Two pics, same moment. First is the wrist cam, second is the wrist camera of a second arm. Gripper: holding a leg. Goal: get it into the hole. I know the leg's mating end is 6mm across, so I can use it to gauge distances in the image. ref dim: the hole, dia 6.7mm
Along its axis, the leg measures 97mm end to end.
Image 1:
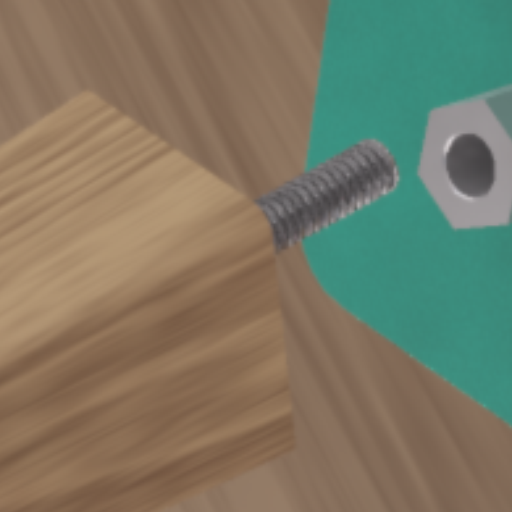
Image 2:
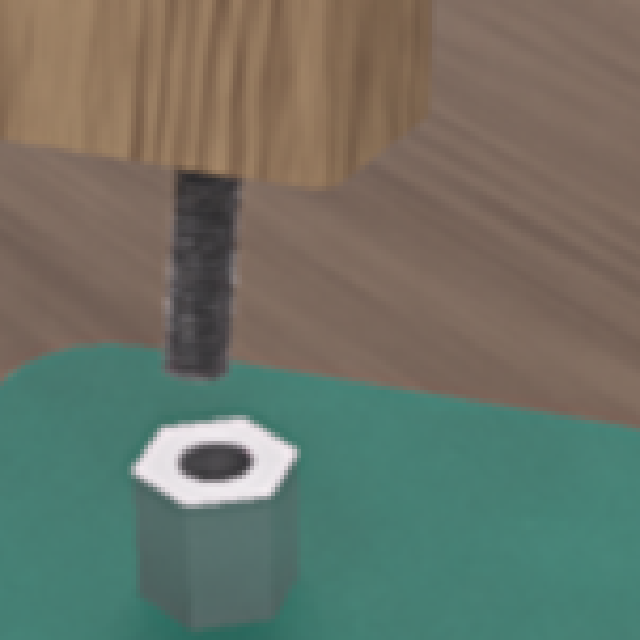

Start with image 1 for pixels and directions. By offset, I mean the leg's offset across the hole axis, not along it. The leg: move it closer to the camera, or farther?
Farther
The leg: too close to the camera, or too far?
Too close
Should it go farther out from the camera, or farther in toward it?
Farther out from the camera, 2.3 mm.
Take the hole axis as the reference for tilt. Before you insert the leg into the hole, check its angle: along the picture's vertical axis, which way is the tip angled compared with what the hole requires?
Up
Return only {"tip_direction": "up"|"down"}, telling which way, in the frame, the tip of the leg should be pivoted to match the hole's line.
{"tip_direction": "down"}
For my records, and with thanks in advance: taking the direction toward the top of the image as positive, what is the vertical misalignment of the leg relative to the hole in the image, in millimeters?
+3.0 mm
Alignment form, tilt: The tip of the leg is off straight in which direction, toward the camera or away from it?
The tip is off straight by 8.5° toward the camera.
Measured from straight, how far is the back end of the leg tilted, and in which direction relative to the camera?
8.5°, away from the camera
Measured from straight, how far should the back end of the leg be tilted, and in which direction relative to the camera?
8.5°, toward the camera
